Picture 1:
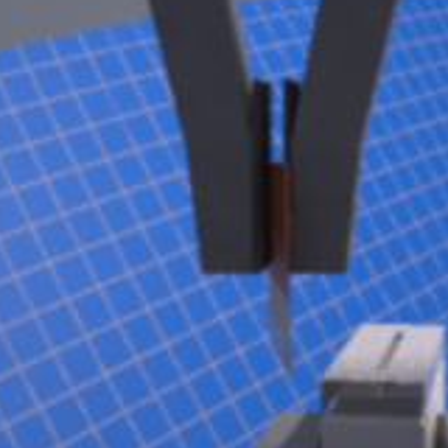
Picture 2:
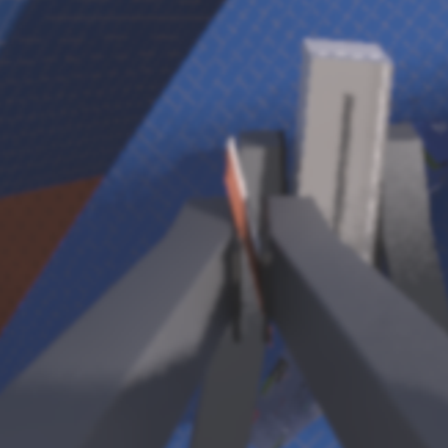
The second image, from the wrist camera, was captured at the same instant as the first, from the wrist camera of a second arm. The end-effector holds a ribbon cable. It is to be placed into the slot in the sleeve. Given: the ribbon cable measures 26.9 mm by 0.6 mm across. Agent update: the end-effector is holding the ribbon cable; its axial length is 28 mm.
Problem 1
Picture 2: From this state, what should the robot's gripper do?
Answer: Turn the ribbon cable 18° clockwise, as seen from its tail end. Shift the ribbon cable 16 mm to the right and 3 mm nearer to the camera. Then slide it straight in.
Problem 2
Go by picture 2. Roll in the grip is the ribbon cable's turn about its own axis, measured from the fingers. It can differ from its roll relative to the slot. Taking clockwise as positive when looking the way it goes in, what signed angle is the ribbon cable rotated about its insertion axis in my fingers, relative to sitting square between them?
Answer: -13°
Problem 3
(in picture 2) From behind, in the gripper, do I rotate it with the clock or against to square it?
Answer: with
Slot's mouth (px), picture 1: (389, 349)
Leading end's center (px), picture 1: (279, 354)
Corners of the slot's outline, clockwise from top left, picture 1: (395, 332), (404, 332), (383, 370), (372, 370)
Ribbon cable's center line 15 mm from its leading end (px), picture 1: (278, 251)
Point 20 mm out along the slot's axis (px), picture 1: (390, 215)
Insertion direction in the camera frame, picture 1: [0.00, 0.97, 0.23]
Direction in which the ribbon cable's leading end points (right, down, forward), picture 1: [0.00, 0.97, 0.22]
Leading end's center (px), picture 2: (249, 208)
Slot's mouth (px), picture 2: (341, 176)
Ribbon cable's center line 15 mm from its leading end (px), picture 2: (249, 236)
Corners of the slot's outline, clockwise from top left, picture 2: (344, 95), (353, 96), (338, 254), (329, 253)
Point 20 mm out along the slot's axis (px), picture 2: (353, 211)
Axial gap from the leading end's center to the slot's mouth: 0 mm
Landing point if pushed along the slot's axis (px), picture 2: (249, 208)
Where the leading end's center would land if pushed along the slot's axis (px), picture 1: (279, 356)
